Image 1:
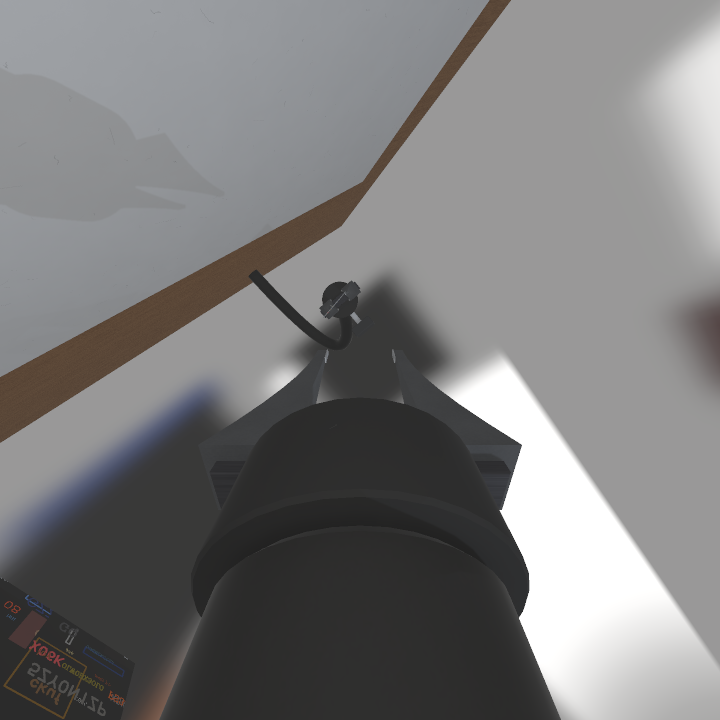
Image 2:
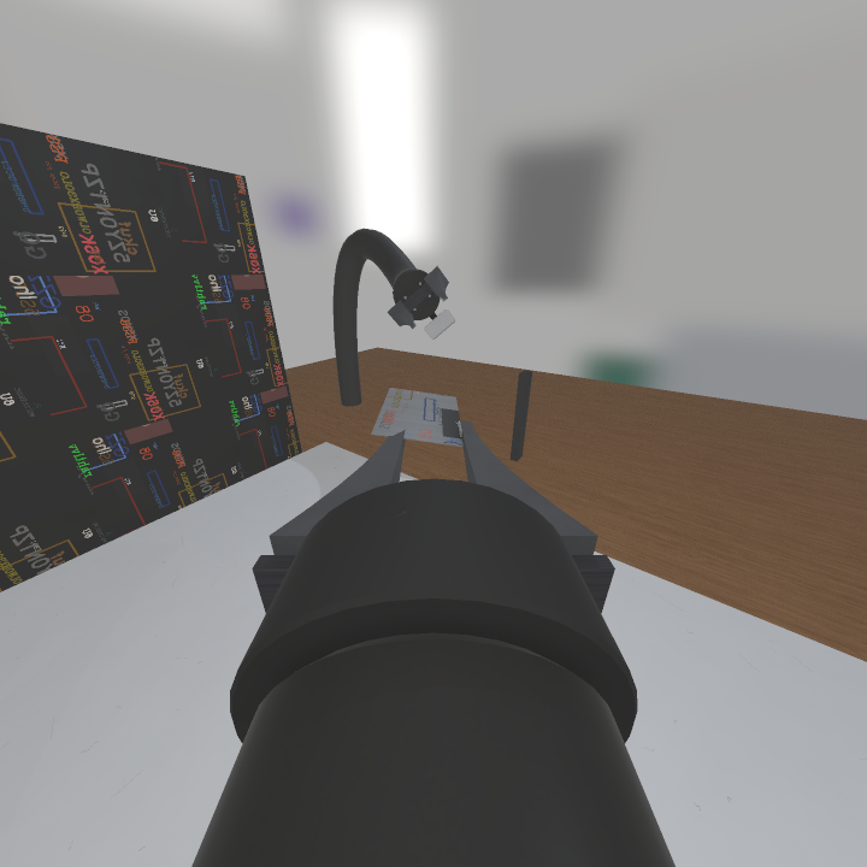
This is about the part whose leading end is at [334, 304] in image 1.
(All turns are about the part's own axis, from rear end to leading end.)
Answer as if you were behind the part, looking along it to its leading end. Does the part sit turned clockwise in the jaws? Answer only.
Yes
